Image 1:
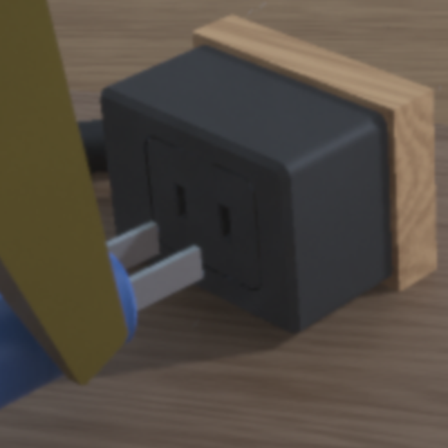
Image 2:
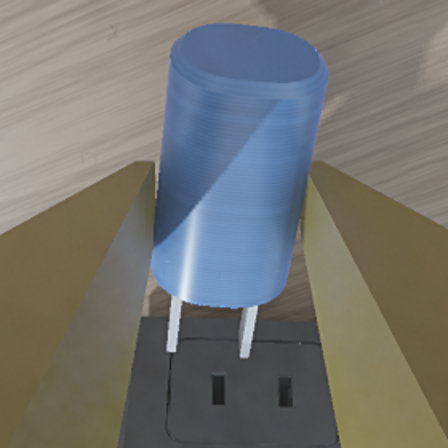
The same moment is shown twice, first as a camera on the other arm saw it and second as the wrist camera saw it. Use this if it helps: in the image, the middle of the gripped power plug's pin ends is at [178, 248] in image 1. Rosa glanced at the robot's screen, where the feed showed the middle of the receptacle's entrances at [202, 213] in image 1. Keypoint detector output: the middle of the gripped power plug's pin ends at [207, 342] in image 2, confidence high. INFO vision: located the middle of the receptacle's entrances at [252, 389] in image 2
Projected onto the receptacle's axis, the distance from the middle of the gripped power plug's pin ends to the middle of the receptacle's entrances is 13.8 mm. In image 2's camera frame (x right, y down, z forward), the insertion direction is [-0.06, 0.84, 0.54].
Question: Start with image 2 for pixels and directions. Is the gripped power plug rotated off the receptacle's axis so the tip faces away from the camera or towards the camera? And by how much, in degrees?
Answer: 0 degrees

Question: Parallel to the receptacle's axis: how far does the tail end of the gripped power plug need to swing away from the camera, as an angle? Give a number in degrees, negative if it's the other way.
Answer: 0

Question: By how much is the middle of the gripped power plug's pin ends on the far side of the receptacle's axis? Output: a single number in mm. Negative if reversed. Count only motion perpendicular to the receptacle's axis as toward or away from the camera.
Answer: -2.5

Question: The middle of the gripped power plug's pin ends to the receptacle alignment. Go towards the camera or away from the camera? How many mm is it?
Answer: away, 2.5 mm

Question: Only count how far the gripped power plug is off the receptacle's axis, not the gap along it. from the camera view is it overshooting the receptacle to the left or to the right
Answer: to the left

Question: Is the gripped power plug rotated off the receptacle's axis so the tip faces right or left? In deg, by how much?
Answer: left, 4 degrees
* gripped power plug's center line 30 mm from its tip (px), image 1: [41, 314]
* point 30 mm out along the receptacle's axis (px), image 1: [79, 277]
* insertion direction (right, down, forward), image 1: [0.64, -0.37, 0.68]
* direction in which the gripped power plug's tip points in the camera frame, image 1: [0.68, -0.35, 0.64]
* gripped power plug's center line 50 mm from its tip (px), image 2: [243, 100]
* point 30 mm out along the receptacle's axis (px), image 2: [264, 268]
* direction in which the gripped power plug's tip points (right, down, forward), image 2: [-0.13, 0.84, 0.53]
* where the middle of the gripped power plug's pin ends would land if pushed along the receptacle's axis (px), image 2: [204, 395]
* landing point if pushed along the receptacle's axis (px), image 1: [233, 219]
